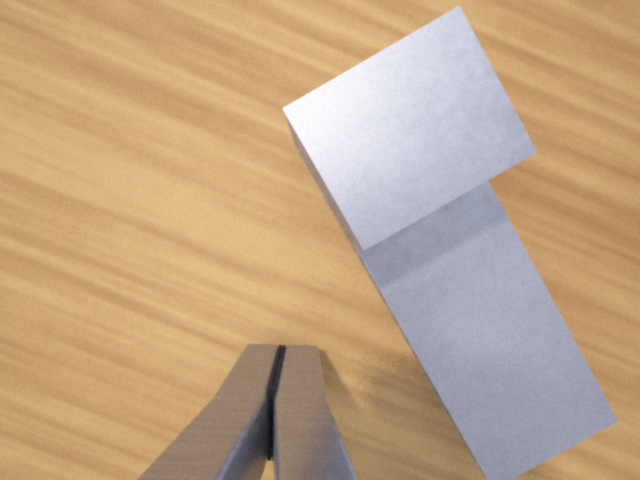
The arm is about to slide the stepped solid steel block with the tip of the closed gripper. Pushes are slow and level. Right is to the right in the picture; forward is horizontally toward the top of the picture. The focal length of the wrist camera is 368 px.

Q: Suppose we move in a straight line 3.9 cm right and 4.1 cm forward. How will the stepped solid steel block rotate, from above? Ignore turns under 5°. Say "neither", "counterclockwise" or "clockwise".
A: neither

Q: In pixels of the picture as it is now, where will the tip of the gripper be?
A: (419, 232)

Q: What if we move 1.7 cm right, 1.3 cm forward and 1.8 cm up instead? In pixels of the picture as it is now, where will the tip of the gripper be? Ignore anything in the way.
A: (344, 355)

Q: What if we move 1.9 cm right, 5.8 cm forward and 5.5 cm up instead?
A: (381, 119)

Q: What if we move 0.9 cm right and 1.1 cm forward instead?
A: (312, 336)
